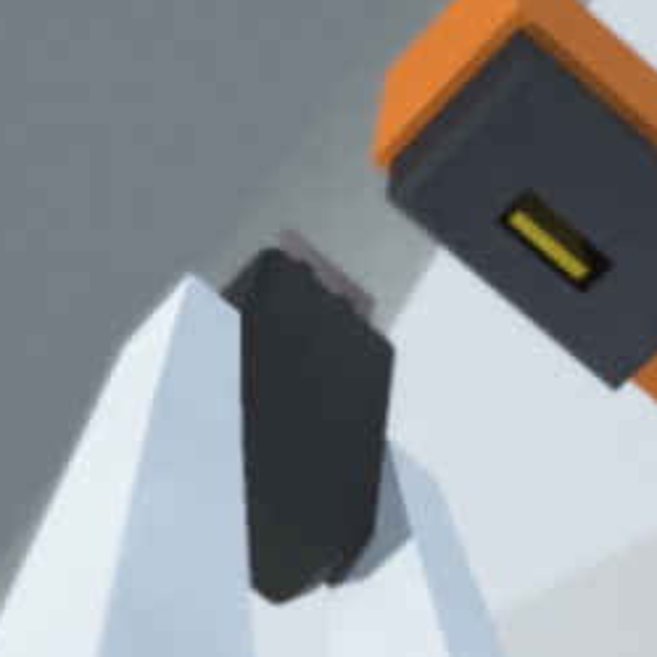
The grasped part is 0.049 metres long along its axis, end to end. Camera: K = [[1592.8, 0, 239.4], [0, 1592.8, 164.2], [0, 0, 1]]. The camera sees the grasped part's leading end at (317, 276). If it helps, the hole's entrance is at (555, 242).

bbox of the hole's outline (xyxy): [494, 187, 616, 296]
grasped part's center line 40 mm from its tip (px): (266, 481)
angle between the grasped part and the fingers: 11°
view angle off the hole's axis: 22°
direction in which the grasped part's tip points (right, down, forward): [0.14, -0.34, 0.93]
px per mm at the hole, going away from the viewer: 9.0
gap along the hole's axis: 6.7 mm
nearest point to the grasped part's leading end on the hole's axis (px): (558, 268)
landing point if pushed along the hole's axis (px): (323, 251)
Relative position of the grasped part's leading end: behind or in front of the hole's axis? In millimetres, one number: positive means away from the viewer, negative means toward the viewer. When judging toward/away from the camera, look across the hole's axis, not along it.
2.4
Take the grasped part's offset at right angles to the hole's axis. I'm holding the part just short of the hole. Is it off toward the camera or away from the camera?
It's off away from the camera.
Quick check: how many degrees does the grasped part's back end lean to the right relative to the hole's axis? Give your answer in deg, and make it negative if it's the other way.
-1
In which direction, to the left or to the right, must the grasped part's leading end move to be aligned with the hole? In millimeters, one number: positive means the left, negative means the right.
-23.9
